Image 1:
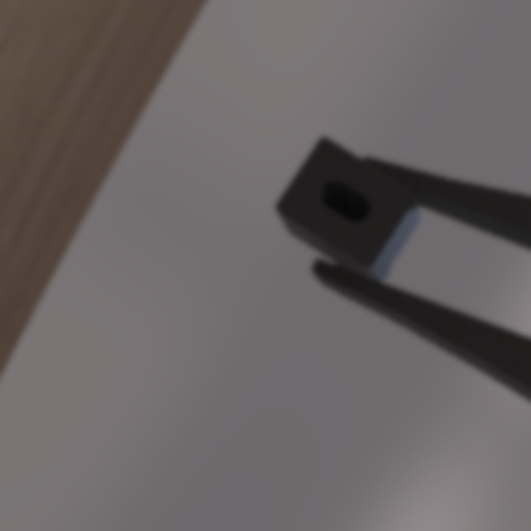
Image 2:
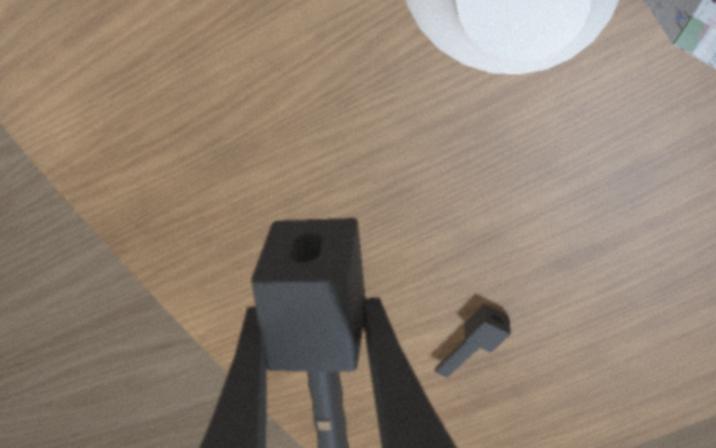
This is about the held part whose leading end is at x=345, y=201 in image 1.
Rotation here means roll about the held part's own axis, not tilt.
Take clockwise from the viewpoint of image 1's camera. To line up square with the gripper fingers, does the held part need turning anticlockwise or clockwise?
anticlockwise

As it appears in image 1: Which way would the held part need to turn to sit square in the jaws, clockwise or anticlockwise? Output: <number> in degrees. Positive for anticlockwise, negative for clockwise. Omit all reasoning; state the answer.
10

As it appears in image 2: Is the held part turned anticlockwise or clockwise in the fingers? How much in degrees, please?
10° clockwise

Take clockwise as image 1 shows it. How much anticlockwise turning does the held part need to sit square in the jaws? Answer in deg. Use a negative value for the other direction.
10
